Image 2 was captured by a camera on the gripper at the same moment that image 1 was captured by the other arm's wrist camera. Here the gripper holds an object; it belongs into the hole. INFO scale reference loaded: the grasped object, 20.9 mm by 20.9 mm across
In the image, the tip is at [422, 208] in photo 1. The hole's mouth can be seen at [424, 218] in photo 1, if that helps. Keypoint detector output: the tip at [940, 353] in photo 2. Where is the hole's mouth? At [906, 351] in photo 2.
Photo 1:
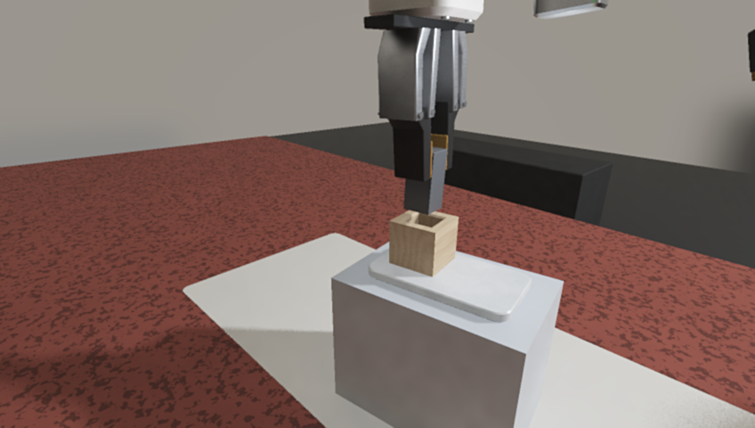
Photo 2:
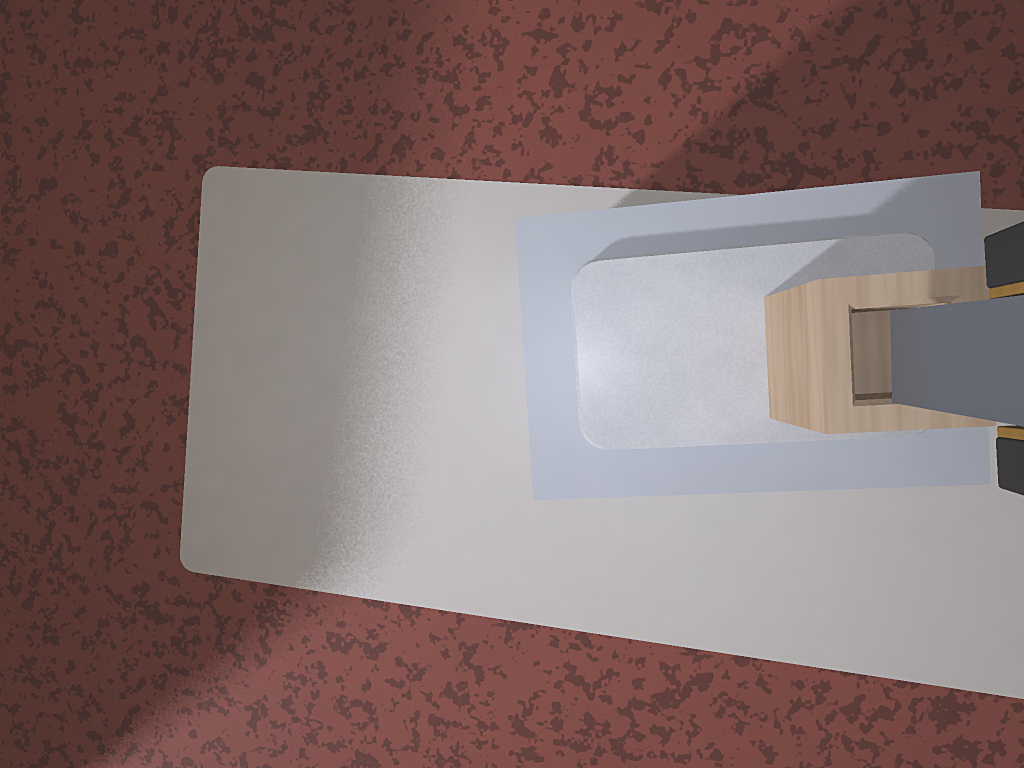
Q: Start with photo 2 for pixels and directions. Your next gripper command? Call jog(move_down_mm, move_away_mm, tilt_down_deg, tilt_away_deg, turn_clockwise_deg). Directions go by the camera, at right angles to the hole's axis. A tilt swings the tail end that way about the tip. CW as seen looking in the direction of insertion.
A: jog(-0.7, -2.6, -2, 1, 0)
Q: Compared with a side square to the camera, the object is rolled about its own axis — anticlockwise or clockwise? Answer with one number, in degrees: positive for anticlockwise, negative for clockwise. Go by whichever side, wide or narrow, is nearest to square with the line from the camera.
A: 5
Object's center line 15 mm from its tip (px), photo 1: [424, 189]
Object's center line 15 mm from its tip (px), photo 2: [995, 354]
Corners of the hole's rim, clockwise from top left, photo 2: [854, 308], [955, 301], [959, 395], [858, 400]
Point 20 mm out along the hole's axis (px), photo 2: [972, 349]
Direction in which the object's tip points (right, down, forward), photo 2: [0.13, -0.07, 0.99]
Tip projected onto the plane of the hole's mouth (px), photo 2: [918, 354]
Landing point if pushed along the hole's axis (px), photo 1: [422, 217]
